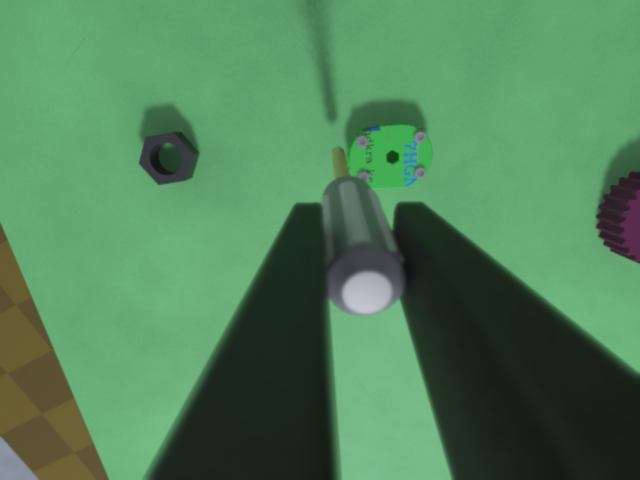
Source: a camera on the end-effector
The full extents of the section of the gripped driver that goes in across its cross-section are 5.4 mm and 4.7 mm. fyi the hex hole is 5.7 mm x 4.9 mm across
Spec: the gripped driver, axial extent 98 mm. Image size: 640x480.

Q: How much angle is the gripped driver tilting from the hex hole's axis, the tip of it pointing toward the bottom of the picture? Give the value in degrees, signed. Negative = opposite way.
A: -11

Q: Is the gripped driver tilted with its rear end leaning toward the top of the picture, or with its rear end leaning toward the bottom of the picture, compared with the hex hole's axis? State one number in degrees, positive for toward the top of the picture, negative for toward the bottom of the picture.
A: -11

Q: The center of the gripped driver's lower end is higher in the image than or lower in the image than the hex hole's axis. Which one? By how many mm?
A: Higher, 2 mm

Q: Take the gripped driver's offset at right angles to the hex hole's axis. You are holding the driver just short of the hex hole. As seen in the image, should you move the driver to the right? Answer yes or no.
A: Yes

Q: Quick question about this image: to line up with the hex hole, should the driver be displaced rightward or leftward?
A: It should be displaced rightward.
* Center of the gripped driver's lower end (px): (337, 152)
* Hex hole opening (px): (392, 156)
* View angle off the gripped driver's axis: 15°

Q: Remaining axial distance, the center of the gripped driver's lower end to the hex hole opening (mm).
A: Hard to tell from nearly end-on: about 0 to 14 mm. A look from the side would help.
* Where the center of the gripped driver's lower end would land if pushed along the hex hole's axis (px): (337, 151)
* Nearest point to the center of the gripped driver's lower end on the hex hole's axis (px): (394, 157)
